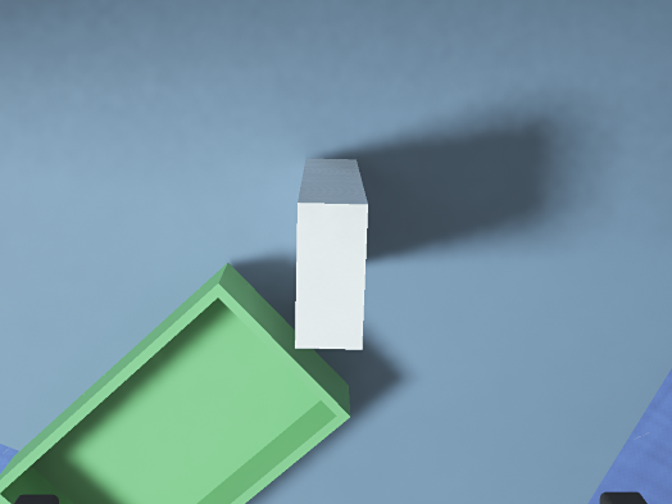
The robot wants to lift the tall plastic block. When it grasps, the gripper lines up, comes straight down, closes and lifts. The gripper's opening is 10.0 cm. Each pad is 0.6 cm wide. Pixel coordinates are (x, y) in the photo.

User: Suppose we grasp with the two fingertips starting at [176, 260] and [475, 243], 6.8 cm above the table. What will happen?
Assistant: It's held firmly, and lifts cleanly.
